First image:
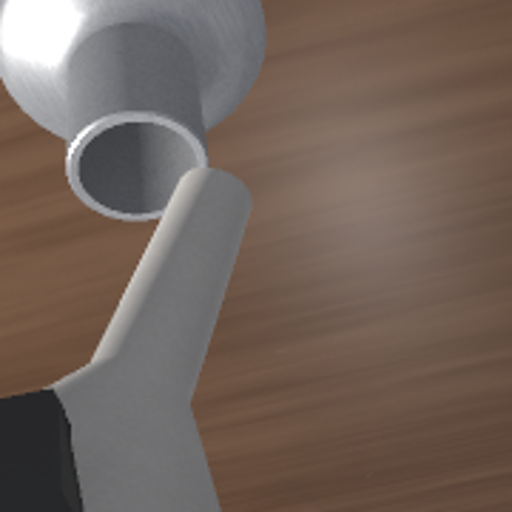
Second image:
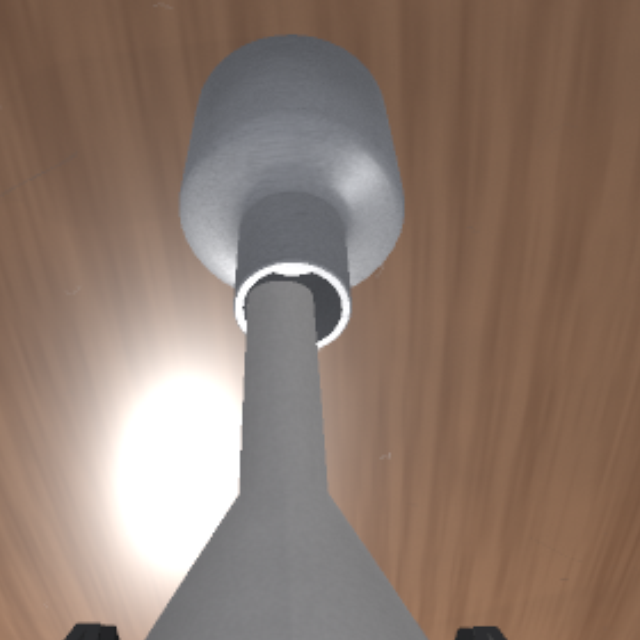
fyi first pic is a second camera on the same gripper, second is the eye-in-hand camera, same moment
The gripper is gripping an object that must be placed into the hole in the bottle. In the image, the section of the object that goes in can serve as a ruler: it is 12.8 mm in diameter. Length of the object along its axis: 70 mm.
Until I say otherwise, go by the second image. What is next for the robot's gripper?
Swing the object's back end 21.5° closer to the camera, pivoting on its leading end. Move the object 2 mm right and 11 mm farther from the camera. Then guide it straight in.
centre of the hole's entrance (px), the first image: x=138, y=169
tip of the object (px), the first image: x=215, y=195
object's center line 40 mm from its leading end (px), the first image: x=118, y=436
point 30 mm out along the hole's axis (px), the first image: x=146, y=318
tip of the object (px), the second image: x=280, y=298
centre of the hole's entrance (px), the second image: x=292, y=309
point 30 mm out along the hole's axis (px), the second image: x=292, y=428
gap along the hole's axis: 12 mm
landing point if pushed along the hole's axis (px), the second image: x=280, y=257
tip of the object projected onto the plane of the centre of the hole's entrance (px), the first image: x=208, y=142
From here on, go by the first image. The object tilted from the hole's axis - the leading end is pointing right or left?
right
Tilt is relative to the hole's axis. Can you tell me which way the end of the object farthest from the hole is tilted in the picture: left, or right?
Left
